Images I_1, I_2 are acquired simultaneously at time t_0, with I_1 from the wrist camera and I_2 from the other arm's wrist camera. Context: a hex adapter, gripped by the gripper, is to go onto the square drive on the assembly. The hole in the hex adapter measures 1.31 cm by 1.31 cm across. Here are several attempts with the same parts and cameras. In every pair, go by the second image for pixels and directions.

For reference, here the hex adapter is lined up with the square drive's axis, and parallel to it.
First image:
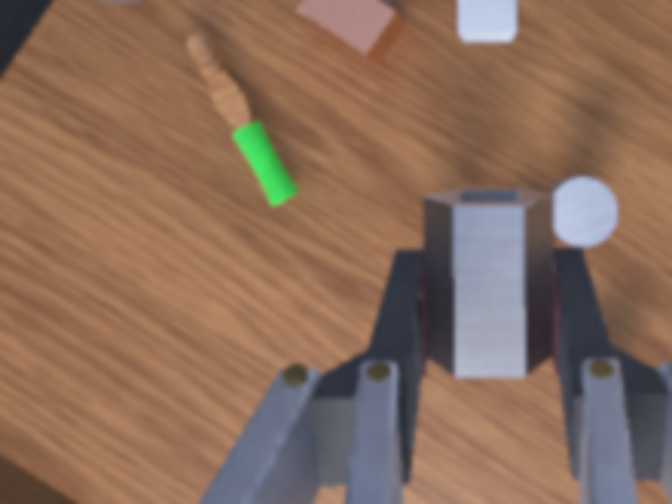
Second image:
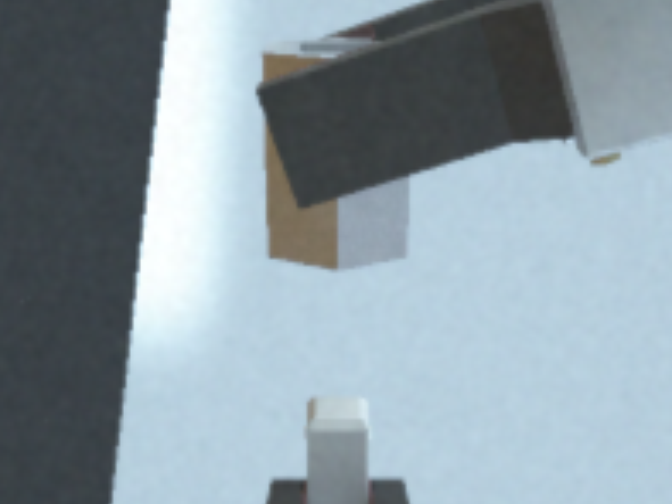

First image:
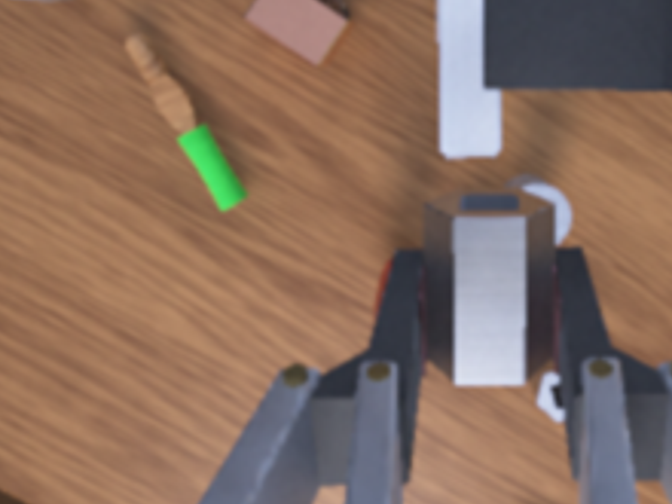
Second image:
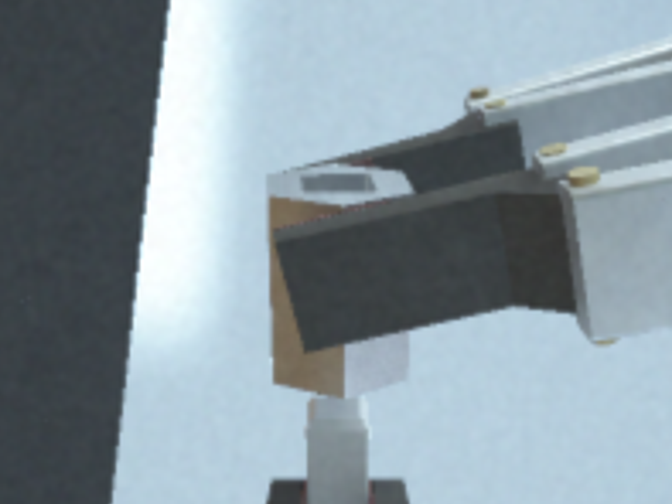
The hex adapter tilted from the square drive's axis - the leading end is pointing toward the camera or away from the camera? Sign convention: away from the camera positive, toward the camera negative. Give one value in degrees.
0.0

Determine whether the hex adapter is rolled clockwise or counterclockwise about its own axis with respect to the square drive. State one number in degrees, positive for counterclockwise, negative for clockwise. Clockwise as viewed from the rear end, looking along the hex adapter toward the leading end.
4.6
